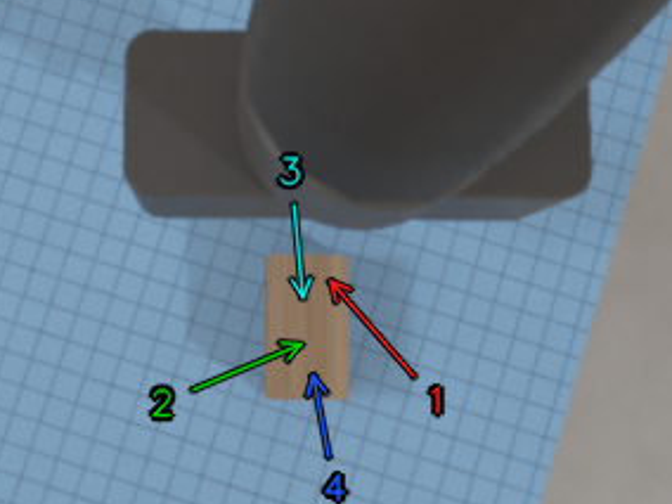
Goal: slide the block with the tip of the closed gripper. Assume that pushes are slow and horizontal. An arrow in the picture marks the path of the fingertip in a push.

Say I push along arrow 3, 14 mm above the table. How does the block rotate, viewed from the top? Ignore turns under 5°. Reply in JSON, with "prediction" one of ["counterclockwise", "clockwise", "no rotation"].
{"prediction": "no rotation"}
